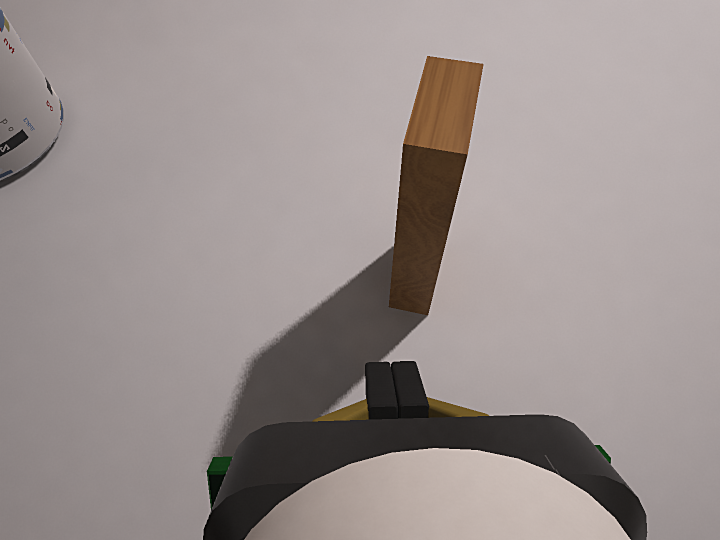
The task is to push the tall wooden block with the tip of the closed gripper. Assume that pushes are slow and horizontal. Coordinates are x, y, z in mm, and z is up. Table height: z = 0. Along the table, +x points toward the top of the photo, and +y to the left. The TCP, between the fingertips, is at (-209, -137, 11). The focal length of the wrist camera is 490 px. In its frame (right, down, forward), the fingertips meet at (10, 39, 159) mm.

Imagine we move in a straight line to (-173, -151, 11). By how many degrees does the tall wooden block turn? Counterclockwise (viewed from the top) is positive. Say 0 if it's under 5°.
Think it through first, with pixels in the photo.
The push goes from (391, 389) to (426, 292).
In the photo, it goes mostly up.
The center of mass is at (427, 207). Projected to the push's height, it's at (418, 258).
The push's line passes right of the center of mass.
Pushing up, right of the center of mass, turns it counterclockwise.
Answer: 16
